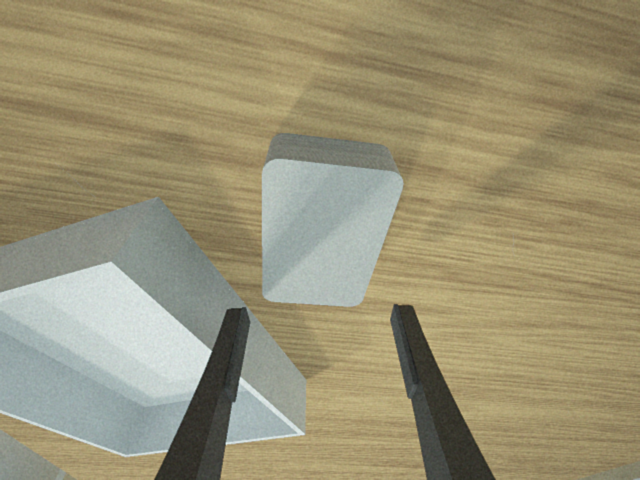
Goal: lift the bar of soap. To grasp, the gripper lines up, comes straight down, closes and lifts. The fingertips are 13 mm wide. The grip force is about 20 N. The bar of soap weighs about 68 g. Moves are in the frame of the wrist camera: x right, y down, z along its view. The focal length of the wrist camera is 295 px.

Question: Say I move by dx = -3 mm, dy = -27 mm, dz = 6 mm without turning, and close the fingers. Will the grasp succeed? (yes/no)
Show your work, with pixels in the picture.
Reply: Open fingertips: [245, 257] and [382, 254]
Their height above the table: 9 mm
Way in: clear.
The fingers overlap it by 14 mm from their tips.
Width at the pads: 51 mm
Once gripped, the pads press on it about 10° from head-on.
Weight: about 68 g
Center of mass: [321, 231], 18 mm horizontally from the middle of where it's gripped
The pads can hold that.
Answer: yes
